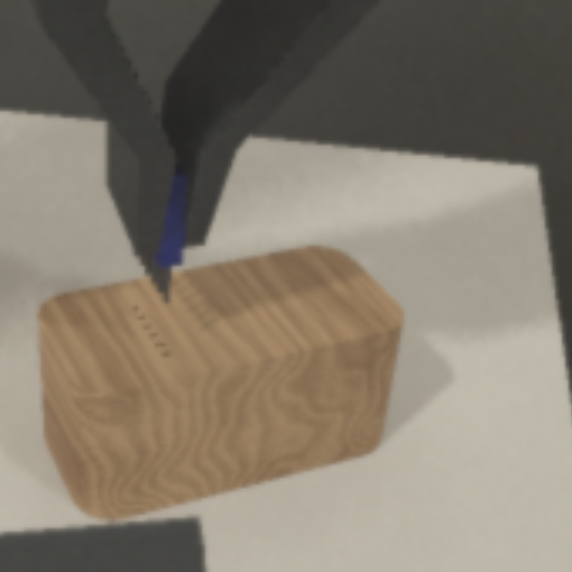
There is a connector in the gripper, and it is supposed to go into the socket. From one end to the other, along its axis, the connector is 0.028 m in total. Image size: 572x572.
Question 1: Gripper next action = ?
It's lined up and straight, so guide it straight in.
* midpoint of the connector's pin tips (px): (151, 278)
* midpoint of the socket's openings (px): (150, 330)
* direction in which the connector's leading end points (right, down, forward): [-0.02, 0.79, 0.61]
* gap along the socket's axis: 1.26 cm
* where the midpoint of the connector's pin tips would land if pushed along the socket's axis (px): (150, 330)
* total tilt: 0°
